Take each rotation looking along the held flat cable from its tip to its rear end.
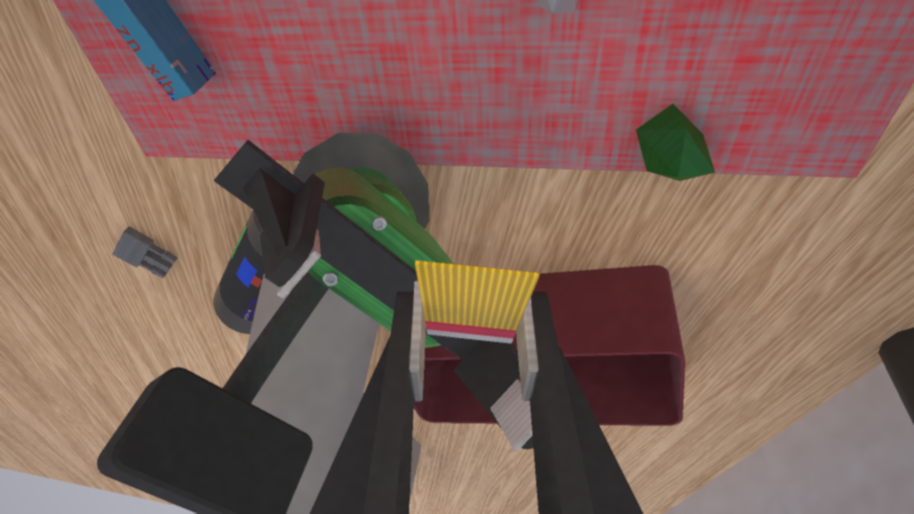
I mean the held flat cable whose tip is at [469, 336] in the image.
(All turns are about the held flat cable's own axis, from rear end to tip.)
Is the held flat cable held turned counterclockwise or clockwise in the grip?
Counterclockwise
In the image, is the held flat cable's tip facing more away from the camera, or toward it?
Away
